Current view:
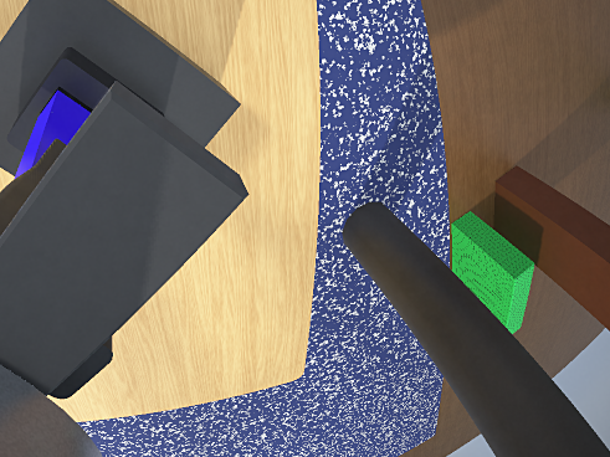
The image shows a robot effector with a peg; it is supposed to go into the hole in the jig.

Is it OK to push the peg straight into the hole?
Yes. It's lined up and straight, so push it straight in.
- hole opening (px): (70, 114)
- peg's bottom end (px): (69, 118)
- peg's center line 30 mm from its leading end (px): (65, 142)
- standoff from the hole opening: 6.2 mm
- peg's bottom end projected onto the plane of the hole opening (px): (70, 114)
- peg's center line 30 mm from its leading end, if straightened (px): (65, 141)
